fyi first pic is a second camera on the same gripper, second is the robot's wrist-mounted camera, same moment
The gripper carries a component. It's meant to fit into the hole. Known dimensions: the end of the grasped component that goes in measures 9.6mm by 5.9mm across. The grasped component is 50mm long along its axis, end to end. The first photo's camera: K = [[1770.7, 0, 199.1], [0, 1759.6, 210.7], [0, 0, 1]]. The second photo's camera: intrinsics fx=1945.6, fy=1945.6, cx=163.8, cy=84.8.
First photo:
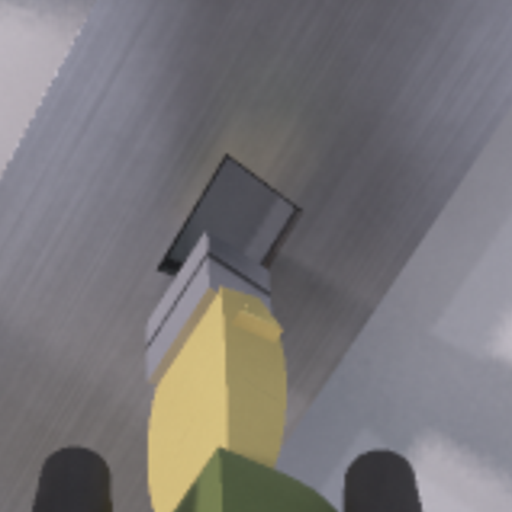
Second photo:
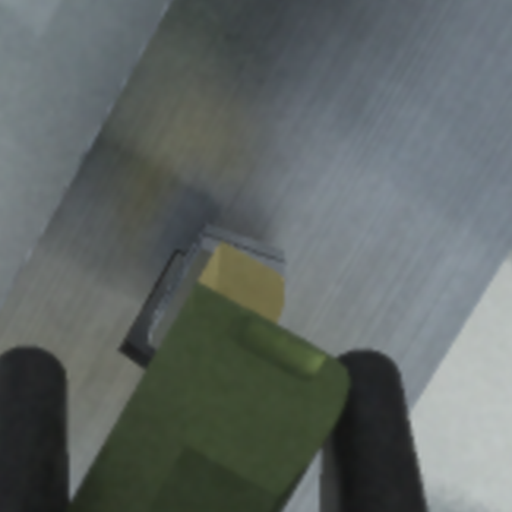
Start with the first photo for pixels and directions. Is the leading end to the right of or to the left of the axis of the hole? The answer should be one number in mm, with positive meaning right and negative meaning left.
-1.3
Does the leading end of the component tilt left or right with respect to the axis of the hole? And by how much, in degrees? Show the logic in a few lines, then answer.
Leading end at (210, 288)
20 mm back along its center line: (216, 448)
If it were straight, that would be at (192, 419)
The difference has a component of 28.1 px right
At about 14.79 px/mm, that's 28.1 / 14.79 = 1.9 mm
Its back end leans asin(1.9 / 20) = 5° that way, so its leading end points left
=> 5° left
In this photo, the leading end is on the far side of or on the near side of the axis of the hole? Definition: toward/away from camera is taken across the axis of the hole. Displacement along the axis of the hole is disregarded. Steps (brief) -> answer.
The first photo: leading end at (210, 288), hole at (233, 234)
The second photo: leading end at (216, 286), hole at (191, 322)
Let g be the gap along the axis, d the offset away from the first photo's camera, and s the offset to the right in the first photo
s ≈ -1.3 mm
In the first photo it looks 4.4 mm out along the axis: 0.42 g + 0.91 d + 0.01 s = 4.4
In the second photo it looks -2.4 mm out along the axis: 0.37 g - 0.9 d - 0.2 s = -2.4
Solving: g = 2.2 mm, d = 3.8 mm
=> Far side
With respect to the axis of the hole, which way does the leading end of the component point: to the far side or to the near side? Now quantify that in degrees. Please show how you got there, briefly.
If it were straight, the component would be seen about 27° from end-on
It's seen about 33° from end-on
Its back end leans 33 - 27 = 6° to the far side, so its leading end points to the near side
=> 6° to the near side
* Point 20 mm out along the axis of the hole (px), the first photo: (218, 357)
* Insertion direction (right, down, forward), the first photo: [0.07, -0.40, 0.91]
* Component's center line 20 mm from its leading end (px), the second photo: (207, 365)
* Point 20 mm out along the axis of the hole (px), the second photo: (204, 440)
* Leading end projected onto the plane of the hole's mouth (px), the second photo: (214, 275)
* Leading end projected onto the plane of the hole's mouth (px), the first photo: (211, 276)
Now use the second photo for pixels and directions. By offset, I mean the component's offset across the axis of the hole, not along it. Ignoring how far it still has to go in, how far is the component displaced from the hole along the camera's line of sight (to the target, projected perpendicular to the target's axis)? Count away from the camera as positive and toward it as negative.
-3.4 mm
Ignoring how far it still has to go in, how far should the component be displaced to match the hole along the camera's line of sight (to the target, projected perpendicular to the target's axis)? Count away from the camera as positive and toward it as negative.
+3.4 mm
